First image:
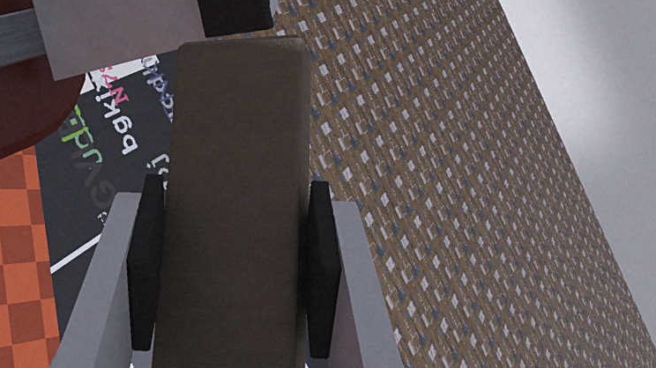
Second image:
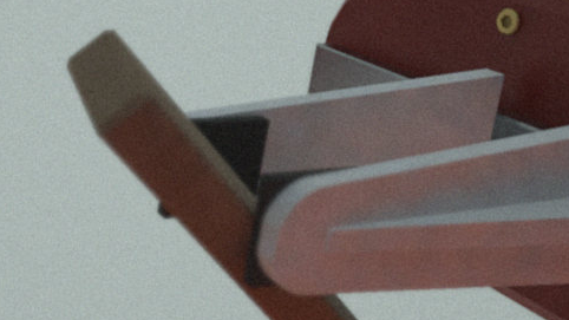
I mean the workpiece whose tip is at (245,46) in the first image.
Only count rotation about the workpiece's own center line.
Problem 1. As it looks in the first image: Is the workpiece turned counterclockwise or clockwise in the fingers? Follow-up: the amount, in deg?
Counterclockwise, 16.4 degrees
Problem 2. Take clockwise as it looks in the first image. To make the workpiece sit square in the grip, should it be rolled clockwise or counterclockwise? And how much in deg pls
Clockwise, 16.4 degrees
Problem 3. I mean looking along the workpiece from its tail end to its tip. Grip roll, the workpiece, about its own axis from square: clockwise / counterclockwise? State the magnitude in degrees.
Counterclockwise, 16.4 degrees
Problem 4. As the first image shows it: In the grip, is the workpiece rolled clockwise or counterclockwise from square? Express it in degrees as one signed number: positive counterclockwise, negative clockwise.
16.4
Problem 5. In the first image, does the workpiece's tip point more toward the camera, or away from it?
Away
